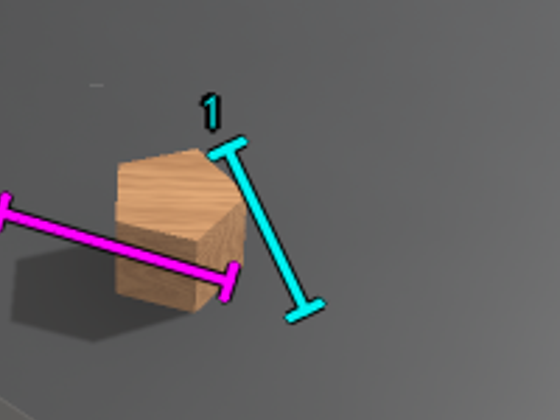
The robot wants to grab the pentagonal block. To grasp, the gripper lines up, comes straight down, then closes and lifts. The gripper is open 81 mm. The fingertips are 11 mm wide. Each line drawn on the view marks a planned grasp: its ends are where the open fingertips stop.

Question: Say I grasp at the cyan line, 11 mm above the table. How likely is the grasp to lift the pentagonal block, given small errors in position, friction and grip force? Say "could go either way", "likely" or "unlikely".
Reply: unlikely
